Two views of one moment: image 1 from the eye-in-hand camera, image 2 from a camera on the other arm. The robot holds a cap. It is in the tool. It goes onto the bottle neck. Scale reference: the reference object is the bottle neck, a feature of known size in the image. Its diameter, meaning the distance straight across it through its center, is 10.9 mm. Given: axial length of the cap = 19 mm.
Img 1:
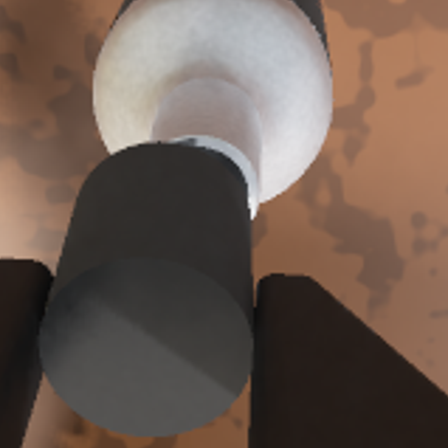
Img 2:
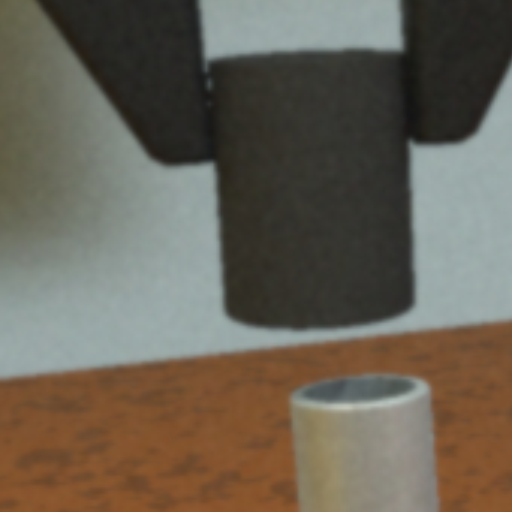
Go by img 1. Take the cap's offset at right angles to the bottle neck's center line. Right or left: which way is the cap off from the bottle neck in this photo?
It's off to the left.
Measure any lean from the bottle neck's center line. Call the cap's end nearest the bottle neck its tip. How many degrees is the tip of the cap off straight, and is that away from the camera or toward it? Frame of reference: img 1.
3°, toward the camera
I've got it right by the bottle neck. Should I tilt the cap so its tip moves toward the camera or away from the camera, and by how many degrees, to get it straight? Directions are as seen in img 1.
Tip away from the camera, 3°
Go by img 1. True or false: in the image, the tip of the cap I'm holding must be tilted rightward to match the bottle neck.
True
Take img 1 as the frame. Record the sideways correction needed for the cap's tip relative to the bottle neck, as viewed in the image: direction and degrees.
Right, 2°
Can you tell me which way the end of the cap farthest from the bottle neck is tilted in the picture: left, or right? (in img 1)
Right
